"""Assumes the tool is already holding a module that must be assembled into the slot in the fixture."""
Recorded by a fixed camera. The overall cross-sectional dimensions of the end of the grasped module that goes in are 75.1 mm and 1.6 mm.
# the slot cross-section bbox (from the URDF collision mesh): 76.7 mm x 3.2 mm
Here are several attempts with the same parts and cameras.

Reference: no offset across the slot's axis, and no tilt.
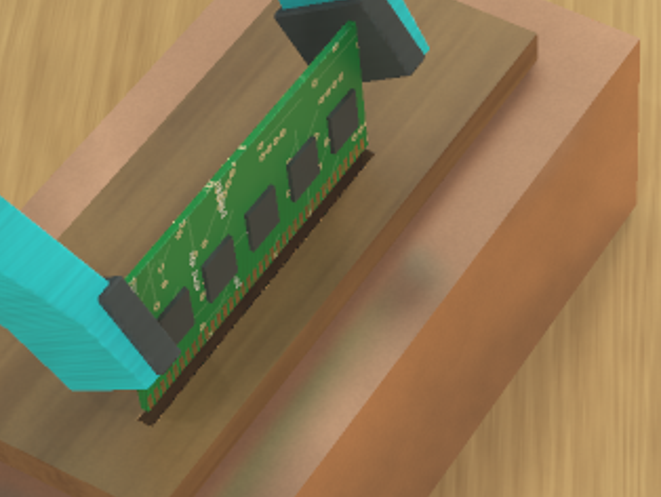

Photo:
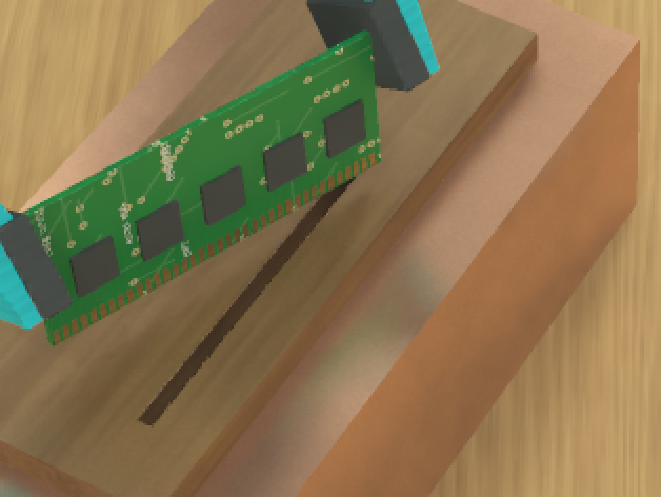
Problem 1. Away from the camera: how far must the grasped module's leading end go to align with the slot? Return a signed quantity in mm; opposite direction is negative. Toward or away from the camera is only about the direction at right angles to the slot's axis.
-5.3

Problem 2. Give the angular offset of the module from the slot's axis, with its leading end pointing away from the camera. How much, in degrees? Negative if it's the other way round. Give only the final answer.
-2

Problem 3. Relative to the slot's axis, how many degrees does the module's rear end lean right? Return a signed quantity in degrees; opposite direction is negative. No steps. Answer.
1

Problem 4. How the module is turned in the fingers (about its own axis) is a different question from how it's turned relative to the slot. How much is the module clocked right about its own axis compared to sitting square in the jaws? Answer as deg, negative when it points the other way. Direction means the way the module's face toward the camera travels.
-3

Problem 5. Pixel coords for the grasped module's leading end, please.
(220, 249)

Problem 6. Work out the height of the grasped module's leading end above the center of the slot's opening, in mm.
5.0

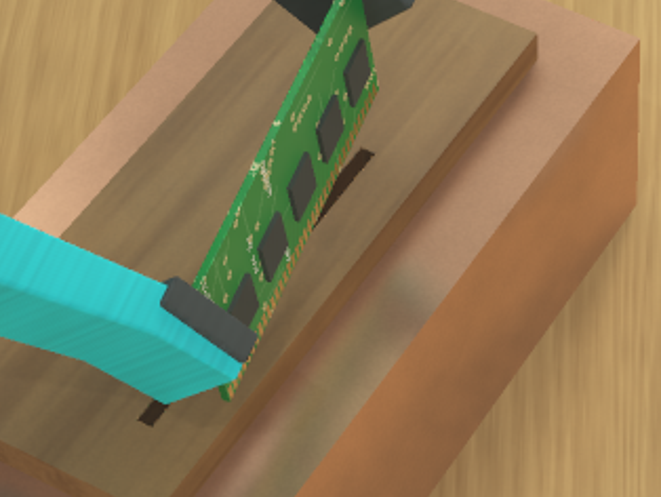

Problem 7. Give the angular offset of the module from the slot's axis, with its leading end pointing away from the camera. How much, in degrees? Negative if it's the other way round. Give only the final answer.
4

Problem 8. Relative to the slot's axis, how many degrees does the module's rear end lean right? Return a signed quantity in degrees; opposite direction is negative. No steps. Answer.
-4

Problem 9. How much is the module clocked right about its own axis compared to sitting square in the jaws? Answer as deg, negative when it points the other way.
0

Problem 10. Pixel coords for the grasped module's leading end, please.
(304, 238)

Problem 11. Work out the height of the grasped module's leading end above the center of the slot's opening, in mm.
12.0

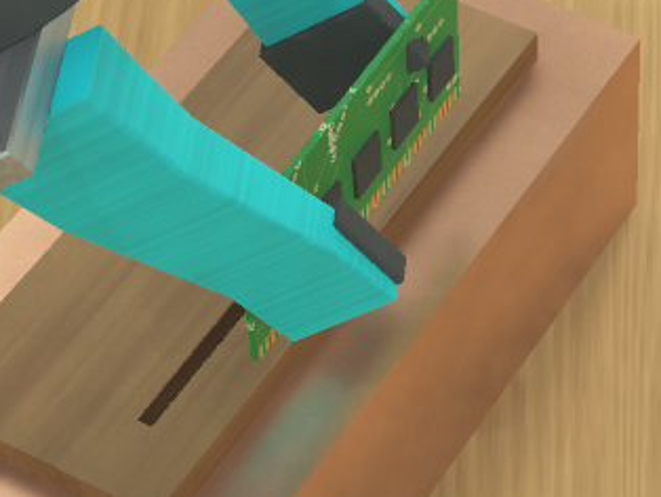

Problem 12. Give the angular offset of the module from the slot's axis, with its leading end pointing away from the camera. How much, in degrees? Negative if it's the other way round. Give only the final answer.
-1

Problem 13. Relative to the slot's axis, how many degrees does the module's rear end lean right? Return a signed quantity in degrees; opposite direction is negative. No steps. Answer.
1

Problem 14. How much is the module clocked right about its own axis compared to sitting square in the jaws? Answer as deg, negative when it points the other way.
-25

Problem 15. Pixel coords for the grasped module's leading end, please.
(360, 221)

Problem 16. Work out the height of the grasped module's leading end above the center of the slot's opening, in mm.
14.8
